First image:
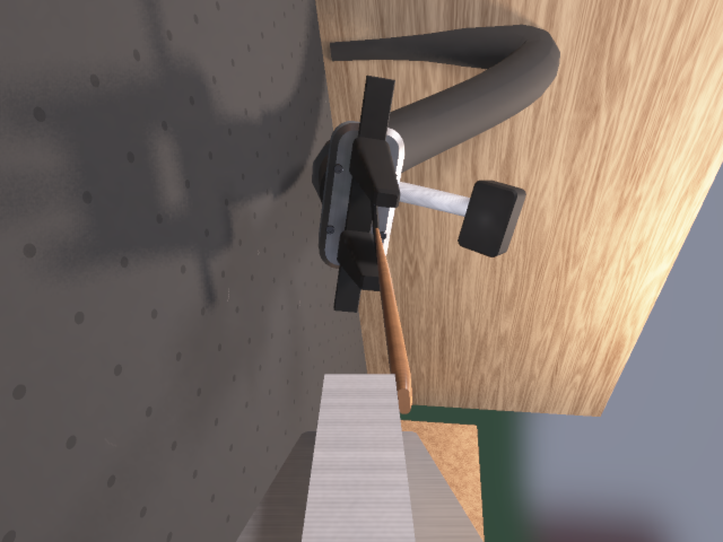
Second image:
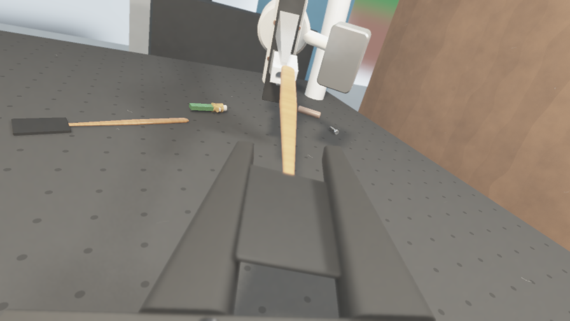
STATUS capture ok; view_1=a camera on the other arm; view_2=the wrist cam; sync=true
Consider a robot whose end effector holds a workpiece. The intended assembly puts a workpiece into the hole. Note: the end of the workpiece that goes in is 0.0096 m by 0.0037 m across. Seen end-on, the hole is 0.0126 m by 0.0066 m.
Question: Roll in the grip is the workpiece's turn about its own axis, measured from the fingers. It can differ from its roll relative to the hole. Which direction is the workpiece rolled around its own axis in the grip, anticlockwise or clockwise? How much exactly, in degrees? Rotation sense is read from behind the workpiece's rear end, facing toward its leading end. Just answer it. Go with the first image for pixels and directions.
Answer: clockwise, 14 degrees
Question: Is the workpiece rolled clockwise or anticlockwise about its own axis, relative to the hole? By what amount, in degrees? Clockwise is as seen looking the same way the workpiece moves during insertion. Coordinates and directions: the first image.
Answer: clockwise, 5 degrees
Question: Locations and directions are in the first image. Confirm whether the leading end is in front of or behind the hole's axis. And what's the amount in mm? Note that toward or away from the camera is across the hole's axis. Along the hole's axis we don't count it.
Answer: in front, 0.7 mm
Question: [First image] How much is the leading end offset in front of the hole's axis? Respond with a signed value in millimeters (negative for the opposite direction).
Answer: 0.7
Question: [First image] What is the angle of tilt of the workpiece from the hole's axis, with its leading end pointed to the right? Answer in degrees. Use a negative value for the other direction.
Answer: 1
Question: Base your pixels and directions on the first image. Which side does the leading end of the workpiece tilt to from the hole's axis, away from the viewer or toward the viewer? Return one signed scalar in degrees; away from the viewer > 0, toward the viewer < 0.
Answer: 0
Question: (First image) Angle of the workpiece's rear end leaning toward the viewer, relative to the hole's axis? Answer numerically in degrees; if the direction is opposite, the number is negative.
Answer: 0
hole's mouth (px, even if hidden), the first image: [359, 416]
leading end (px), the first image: [404, 401]
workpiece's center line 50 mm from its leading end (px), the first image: [387, 295]
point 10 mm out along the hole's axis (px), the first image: [359, 384]
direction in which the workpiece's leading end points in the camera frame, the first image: [0.01, 0.35, -0.94]
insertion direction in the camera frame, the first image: [0.00, 0.35, -0.94]
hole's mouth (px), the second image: [283, 76]
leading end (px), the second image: [287, 67]
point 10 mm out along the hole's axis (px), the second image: [283, 82]
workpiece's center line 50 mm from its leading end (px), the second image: [288, 98]
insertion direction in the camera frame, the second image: [0.00, -0.58, 0.82]
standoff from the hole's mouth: 2.7 mm
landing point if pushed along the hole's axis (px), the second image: [287, 66]
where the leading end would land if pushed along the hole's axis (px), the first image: [405, 410]
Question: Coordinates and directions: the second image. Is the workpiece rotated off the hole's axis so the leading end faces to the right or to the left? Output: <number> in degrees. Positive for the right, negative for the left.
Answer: 0
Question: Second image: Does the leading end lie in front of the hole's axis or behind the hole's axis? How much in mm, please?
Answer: in front, 7.9 mm
